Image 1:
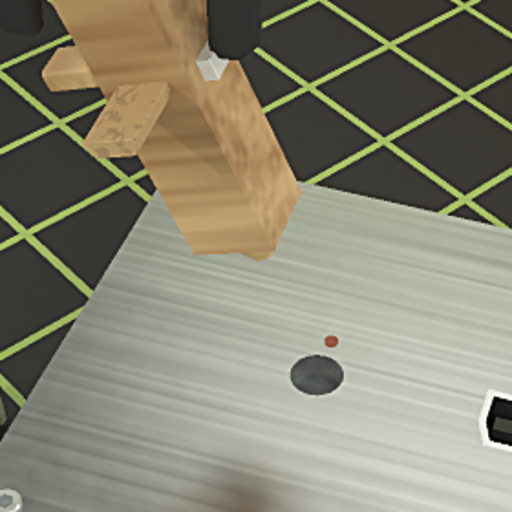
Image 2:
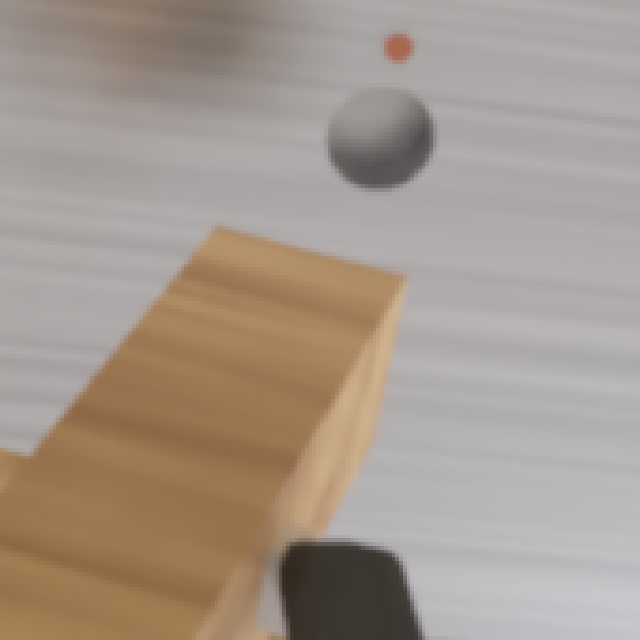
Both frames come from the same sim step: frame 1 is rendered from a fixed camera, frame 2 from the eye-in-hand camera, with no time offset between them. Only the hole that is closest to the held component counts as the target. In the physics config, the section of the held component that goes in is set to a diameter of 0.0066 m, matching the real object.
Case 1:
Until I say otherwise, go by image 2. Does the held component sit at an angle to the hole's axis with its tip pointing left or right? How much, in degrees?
Right, 20 degrees
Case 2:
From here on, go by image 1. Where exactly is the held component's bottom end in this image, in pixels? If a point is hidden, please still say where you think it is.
(263, 252)
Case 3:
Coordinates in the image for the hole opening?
(316, 375)
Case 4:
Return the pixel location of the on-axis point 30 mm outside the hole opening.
(318, 216)
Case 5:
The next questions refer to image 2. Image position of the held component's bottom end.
(319, 300)
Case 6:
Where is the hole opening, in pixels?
(380, 139)
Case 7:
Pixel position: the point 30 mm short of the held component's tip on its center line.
(161, 539)
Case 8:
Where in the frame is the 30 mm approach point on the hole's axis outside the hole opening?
(450, 316)
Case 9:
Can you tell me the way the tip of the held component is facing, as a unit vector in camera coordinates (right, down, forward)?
[0.28, -0.44, 0.86]
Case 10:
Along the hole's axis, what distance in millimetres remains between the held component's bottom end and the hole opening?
23.9 mm
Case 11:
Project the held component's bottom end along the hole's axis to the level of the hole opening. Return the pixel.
(281, 160)
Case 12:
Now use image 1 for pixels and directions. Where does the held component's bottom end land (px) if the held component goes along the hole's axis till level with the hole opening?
(266, 376)
